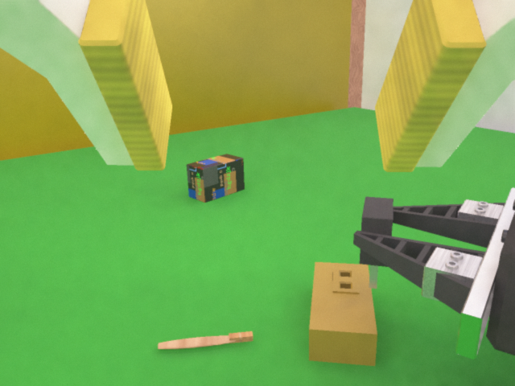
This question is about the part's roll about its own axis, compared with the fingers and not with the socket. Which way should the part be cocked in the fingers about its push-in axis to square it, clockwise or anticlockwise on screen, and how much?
clockwise, 18°
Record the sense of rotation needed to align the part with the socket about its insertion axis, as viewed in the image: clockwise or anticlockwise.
anticlockwise
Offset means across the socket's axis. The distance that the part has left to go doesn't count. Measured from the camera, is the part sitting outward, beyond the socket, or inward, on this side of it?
Inward
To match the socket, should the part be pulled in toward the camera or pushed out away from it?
Pushed out
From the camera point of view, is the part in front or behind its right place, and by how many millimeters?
In front, 15 mm
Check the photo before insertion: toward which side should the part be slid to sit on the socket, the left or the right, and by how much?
The left, 14 mm
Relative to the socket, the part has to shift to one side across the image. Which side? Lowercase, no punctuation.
left
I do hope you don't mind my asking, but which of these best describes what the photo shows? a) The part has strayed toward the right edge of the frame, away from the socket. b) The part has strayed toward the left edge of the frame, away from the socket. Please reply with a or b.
a
